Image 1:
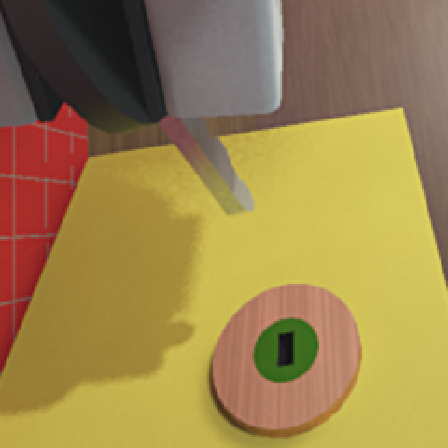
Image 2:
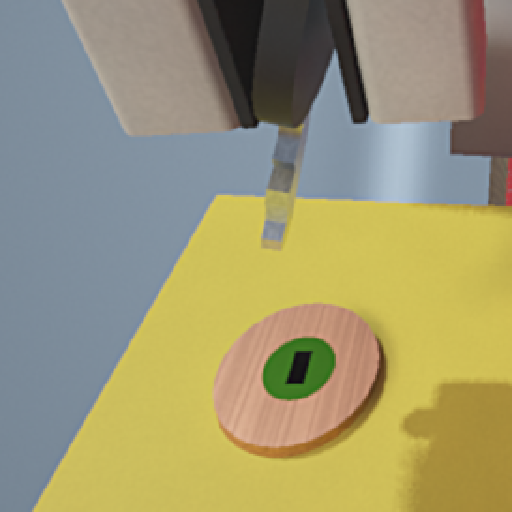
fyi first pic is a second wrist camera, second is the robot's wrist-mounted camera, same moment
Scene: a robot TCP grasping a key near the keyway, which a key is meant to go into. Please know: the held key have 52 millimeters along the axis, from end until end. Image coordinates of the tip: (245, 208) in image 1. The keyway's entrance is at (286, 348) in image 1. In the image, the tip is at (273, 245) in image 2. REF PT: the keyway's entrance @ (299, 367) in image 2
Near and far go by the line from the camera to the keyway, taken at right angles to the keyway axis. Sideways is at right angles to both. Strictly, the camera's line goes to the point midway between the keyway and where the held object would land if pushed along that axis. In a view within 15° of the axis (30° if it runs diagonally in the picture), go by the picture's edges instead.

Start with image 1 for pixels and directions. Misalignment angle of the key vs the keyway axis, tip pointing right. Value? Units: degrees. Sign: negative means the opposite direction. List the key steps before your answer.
Tip at (245, 208)
30 mm back along its center line: (143, 63)
If it were straight, that would be at (190, 46)
The difference has a component of 49.9 px left
At about 8.45 px/mm, that's 49.9 / 8.45 = 5.9 mm
Its tail end leans asin(5.9 / 30) = 11° that way, so its tip points right
Answer: 11
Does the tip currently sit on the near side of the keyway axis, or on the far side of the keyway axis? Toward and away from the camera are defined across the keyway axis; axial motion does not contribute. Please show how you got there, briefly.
Image 1: tip at (245, 208), keyway at (286, 348)
Image 2: tip at (273, 245), keyway at (299, 367)
Let g be the gap along the axis, d the offset away from image 1's camera, and s the offset to the right in image 1
s ≈ 1.3 mm
In image 1 it looks 20.4 mm out along the axis: 0.53 g + 0.85 d - 0.01 s = 20.4
In image 2 it looks 16.8 mm out along the axis: 0.57 g - 0.82 d + 0.04 s = 16.8
Solving: g = 33.7 mm, d = 3.0 mm
Answer: Far side
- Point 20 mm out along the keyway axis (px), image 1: (262, 281)
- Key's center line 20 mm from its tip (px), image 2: (292, 132)
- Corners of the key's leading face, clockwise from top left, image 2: (265, 238), (285, 242), (281, 251), (260, 248)
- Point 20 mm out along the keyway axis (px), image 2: (290, 290)
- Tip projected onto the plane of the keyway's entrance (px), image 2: (292, 385)
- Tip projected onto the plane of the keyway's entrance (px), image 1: (287, 331)
